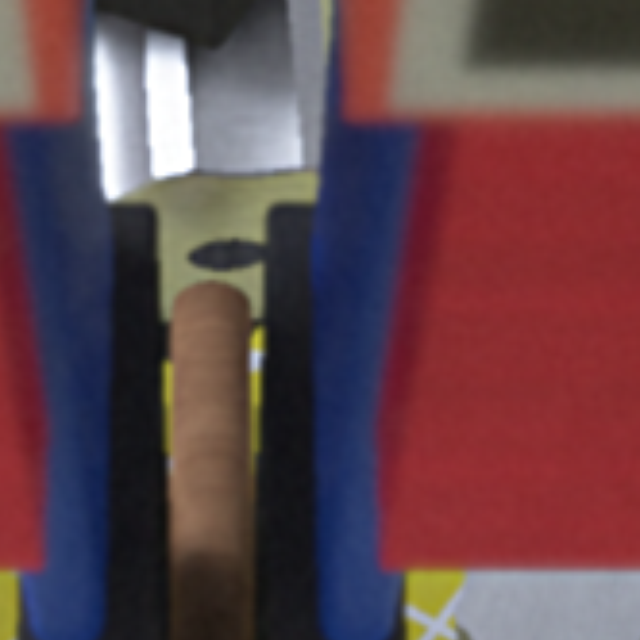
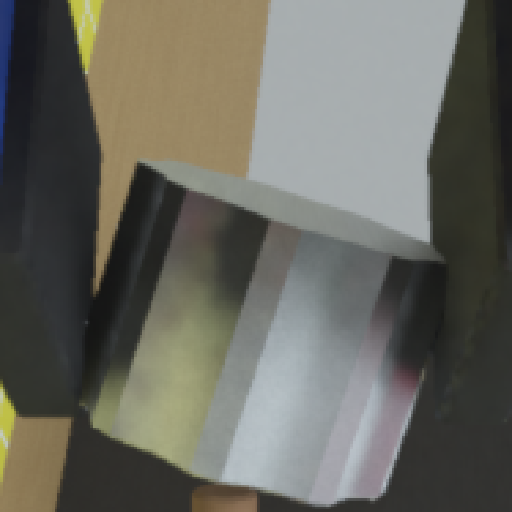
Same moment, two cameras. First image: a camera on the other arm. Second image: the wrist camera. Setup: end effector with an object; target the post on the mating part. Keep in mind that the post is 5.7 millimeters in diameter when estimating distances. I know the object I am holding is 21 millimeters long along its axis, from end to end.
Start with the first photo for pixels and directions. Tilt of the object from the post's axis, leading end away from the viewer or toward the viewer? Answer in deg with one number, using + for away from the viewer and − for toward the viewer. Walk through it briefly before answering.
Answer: Leading end at (228, 255)
10 mm back along its center line: (219, 130)
If it were straight, that would be at (227, 153)
The difference has a component of 27.3 px toward the viewer
At about 9.35 px/mm, that's 27.3 / 9.35 = 2.9 mm
Its tail end leans asin(2.9 / 10) = 17° that way, so its leading end points away from the viewer
So: +17
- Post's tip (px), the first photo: (212, 302)
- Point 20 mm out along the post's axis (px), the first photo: (212, 98)
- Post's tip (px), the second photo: (224, 490)
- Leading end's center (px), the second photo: (225, 437)
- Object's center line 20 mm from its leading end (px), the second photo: (296, 221)
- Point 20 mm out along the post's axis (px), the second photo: (227, 260)
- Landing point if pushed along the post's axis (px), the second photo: (224, 486)
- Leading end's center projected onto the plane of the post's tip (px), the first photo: (228, 302)
